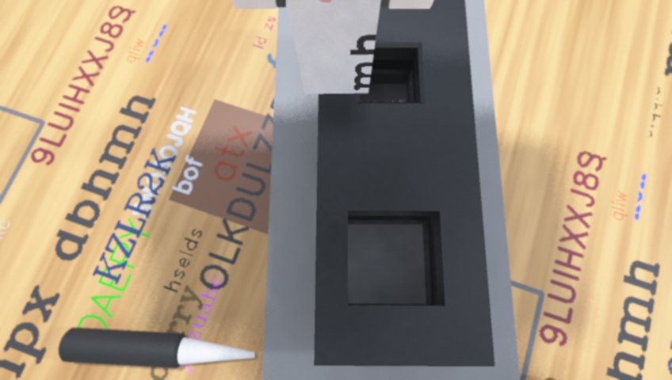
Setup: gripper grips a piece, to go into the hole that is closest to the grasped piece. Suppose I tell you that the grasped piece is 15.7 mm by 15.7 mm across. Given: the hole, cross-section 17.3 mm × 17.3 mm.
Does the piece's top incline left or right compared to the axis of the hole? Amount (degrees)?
0°
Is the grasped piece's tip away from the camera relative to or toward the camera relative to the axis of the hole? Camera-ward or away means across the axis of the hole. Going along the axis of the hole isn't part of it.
Toward
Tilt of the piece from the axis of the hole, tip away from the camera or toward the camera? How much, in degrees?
2° away
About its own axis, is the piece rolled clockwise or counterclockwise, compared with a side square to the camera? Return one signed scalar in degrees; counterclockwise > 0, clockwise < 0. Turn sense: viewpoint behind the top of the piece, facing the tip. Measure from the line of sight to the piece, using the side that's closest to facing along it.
-1
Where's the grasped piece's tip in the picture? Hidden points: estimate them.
(336, 64)
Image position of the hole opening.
(389, 72)
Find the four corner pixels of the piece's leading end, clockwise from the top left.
(305, 37), (366, 36), (368, 93), (304, 94)
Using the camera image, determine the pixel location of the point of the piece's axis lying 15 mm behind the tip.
(335, 29)
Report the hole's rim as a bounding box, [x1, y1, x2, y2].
[359, 45, 421, 100]
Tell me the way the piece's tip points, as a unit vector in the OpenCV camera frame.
[0.02, 0.21, 0.98]
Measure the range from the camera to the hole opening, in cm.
12.4 cm
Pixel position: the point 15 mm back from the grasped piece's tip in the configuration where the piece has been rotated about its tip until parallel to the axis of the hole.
(336, 28)
